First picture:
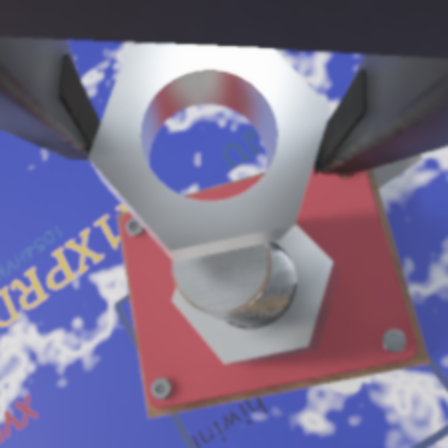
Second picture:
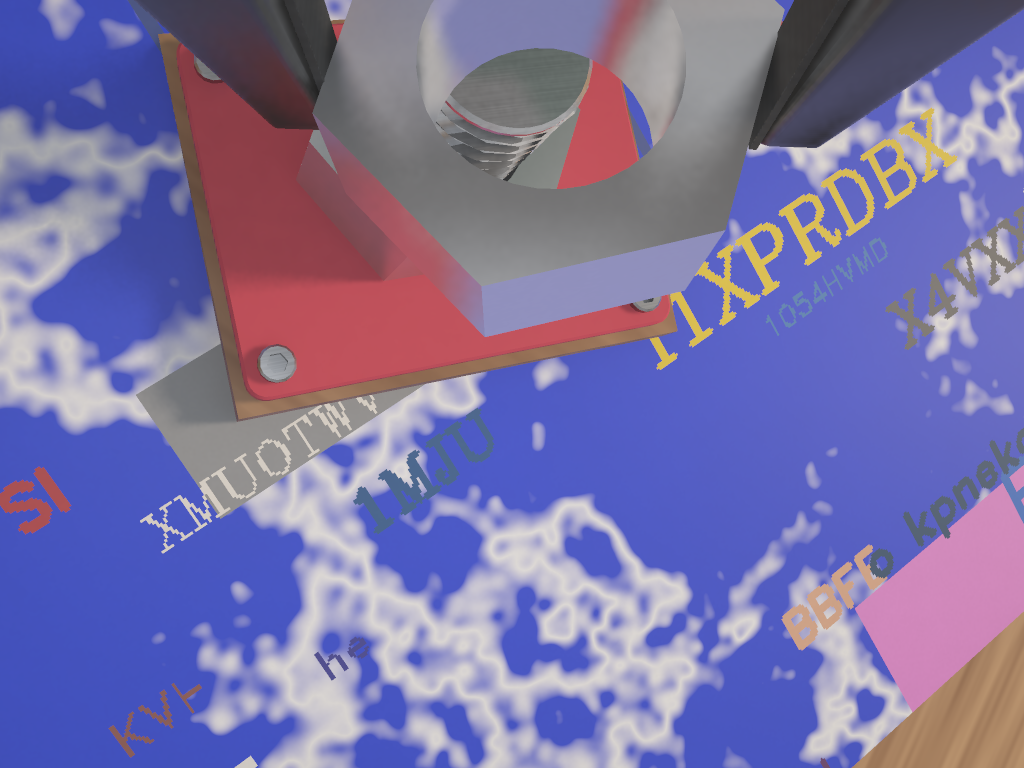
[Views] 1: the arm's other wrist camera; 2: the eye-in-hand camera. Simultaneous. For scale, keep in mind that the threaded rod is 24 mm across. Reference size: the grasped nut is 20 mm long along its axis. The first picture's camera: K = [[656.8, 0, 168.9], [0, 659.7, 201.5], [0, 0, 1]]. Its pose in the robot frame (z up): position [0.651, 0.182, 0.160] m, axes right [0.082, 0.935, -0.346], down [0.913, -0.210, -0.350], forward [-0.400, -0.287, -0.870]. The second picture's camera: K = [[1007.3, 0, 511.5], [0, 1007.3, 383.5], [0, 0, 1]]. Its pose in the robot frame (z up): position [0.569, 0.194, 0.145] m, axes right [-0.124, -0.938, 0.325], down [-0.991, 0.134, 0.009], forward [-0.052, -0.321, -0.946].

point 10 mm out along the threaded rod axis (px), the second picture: (536, 9)
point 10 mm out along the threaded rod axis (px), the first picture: (207, 253)
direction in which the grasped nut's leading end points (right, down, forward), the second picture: [-0.01, 0.18, 0.98]
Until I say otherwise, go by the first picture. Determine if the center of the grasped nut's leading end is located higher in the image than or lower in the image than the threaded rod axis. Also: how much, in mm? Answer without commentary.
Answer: higher, 18.6 mm
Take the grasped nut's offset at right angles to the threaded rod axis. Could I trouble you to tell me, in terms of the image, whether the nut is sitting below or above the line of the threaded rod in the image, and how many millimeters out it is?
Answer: Above, 18.6 mm
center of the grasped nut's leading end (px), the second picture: (542, 150)
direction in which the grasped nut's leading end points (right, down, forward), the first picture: [0.04, 0.18, 0.98]
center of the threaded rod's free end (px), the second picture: (510, 44)
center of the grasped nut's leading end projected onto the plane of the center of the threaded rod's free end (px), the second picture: (503, 187)
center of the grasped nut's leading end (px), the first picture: (207, 161)
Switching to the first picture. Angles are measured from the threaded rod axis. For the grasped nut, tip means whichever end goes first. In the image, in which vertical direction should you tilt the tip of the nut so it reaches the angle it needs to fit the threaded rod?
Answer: Down
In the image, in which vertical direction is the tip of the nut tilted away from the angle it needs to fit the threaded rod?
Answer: Up
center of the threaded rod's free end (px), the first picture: (219, 261)
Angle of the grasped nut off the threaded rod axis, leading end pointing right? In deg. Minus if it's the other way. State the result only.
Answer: -17
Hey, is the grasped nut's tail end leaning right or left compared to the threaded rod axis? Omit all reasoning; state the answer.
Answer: right
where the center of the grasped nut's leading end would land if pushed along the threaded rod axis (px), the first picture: (225, 181)
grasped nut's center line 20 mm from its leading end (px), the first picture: (209, 134)
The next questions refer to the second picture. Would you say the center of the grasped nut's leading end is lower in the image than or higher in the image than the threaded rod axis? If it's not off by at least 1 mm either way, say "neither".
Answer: lower
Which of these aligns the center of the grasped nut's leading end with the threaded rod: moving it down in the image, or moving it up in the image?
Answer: up
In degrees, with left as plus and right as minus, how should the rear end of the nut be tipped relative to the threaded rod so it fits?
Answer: -17°
